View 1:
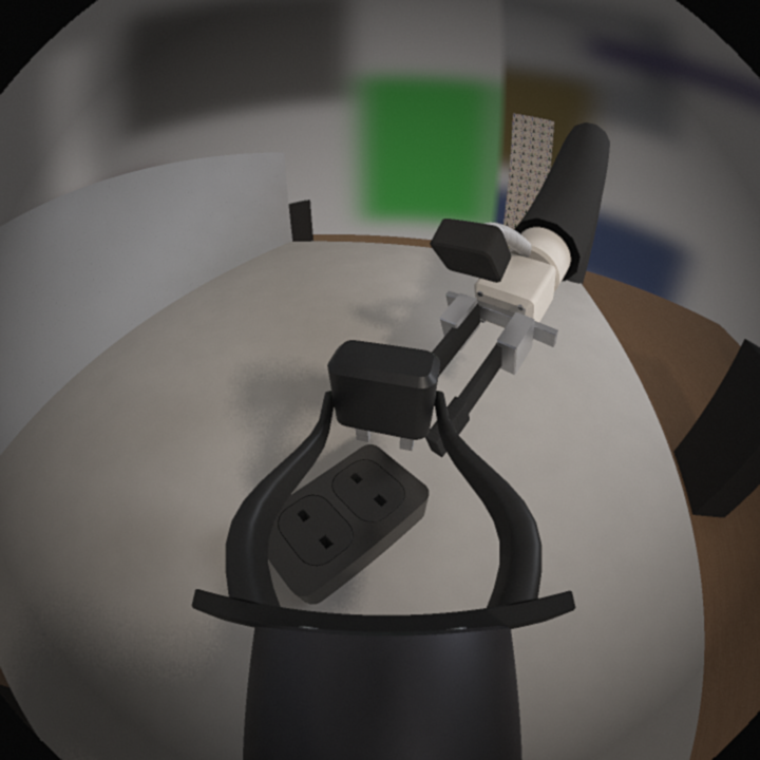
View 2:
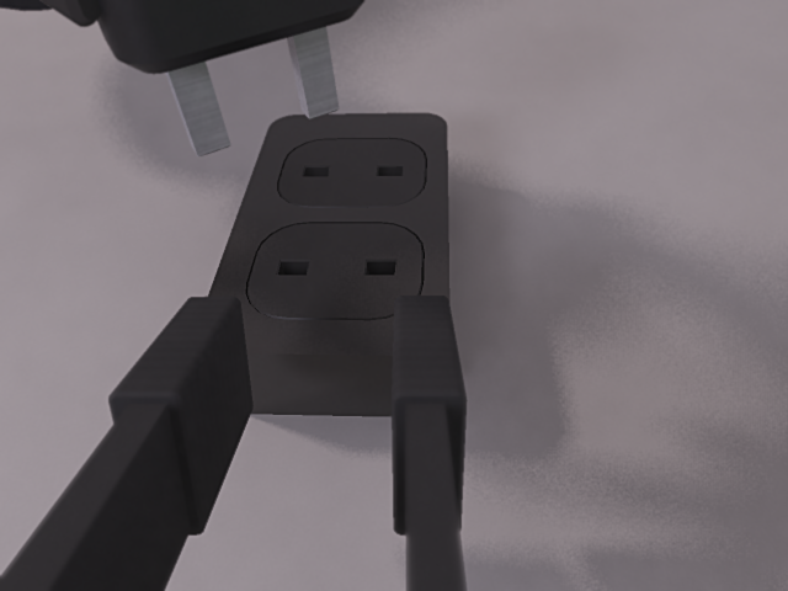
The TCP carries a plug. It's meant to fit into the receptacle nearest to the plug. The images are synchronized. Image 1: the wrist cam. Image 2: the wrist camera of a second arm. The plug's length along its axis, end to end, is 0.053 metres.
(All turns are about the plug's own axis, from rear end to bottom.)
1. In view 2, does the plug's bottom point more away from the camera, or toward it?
away
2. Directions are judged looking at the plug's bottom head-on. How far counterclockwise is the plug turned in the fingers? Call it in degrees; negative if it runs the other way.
+14
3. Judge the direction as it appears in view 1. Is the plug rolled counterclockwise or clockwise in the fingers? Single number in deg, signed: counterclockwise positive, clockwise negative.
-14
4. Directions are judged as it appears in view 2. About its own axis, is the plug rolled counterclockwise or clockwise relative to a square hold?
clockwise
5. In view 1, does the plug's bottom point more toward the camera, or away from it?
away
